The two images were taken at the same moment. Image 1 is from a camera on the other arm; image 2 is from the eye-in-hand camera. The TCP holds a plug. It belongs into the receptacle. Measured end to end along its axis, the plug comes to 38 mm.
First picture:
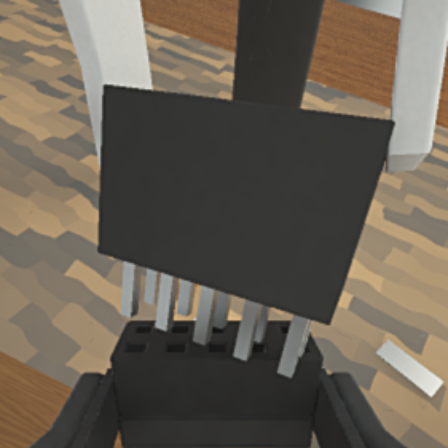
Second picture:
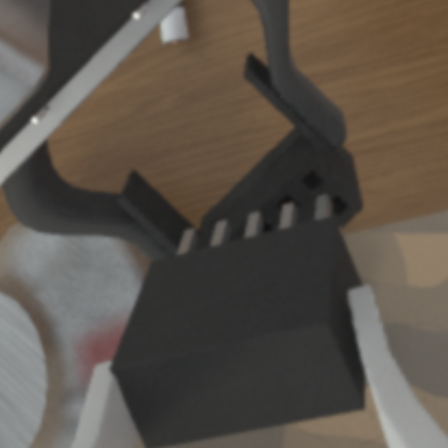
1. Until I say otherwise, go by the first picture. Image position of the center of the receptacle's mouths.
(216, 337)
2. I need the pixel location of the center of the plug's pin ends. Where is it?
(210, 332)
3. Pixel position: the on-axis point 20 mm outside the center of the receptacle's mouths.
(216, 242)
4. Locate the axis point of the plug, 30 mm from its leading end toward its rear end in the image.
(239, 167)
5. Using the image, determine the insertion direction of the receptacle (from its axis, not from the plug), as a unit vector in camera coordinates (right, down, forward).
[0.00, 0.91, 0.41]
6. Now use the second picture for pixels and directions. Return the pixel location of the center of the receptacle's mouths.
(276, 242)
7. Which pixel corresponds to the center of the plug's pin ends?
(263, 233)
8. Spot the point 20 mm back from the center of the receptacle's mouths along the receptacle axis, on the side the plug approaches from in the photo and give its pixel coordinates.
(275, 303)
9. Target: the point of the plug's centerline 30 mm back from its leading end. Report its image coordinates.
(241, 348)
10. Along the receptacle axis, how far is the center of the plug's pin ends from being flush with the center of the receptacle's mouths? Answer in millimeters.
3.8 mm
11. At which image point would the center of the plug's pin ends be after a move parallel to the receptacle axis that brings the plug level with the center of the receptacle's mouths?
(263, 223)
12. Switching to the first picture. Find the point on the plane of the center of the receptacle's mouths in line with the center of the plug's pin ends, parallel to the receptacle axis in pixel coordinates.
(210, 349)
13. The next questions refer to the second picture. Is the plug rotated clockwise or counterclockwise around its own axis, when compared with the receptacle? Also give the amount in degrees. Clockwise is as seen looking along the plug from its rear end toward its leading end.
clockwise, 25 degrees
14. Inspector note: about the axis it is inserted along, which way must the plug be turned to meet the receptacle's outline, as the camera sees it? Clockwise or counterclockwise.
counterclockwise
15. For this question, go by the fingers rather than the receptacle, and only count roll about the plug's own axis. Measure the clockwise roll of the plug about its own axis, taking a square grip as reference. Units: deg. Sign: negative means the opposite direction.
-6
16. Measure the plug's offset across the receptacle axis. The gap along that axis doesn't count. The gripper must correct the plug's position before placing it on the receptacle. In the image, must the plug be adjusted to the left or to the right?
To the right
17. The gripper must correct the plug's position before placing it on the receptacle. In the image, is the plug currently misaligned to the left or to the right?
To the left
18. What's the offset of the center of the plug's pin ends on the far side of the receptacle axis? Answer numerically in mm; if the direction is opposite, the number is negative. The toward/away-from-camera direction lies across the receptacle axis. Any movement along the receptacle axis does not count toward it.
-4.3
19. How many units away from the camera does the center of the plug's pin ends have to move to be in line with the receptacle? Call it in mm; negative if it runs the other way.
4.3
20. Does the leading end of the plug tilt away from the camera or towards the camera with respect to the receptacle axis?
towards
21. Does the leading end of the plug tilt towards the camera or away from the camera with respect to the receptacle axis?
towards
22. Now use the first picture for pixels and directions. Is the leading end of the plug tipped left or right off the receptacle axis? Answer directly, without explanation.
left
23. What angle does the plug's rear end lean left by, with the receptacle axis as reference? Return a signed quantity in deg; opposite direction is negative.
-9
